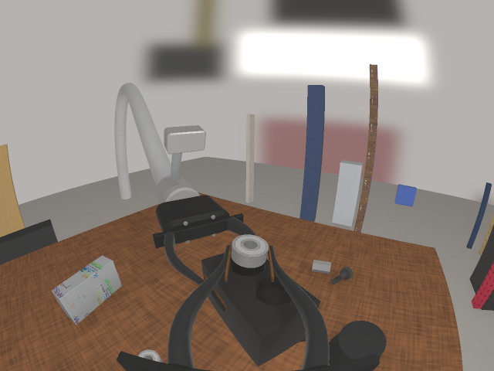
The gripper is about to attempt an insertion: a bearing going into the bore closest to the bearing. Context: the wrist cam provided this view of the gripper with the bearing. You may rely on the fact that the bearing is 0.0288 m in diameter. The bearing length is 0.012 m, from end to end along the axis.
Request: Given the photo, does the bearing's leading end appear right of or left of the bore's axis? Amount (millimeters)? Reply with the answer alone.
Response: 0.9 mm right

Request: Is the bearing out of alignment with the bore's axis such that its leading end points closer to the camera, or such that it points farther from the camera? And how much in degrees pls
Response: 4° farther

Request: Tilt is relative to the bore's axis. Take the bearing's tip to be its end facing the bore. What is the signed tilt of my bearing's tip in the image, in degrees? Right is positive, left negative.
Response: -6°

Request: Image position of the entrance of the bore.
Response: x=247, y=264

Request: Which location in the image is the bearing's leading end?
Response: x=248, y=255

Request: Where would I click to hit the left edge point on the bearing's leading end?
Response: x=231, y=254

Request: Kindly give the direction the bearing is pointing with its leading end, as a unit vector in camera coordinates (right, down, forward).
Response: [-0.11, 0.93, 0.35]

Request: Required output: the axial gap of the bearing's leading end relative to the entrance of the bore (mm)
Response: 5.8

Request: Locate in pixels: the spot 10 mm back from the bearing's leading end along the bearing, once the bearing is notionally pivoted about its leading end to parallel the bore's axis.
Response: x=248, y=245

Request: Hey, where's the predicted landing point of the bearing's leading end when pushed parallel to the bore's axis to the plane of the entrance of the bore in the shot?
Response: x=248, y=261
